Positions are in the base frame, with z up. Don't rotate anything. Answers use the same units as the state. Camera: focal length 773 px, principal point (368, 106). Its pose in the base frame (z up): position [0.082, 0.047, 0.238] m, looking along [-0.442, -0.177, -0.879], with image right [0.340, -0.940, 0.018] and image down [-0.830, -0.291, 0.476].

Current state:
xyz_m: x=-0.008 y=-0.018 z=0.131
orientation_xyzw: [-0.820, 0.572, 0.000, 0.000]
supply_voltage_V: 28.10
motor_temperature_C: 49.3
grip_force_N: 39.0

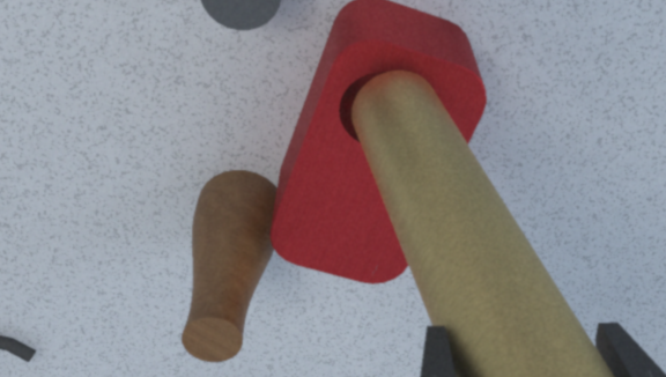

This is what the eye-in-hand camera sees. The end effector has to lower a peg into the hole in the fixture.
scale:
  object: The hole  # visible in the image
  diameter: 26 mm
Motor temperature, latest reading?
49.3 C
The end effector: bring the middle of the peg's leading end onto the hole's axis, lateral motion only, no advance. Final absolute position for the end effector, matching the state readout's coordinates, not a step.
x=-0.011 y=-0.015 z=0.131
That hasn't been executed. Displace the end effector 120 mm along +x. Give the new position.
x=0.112 y=-0.018 z=0.131
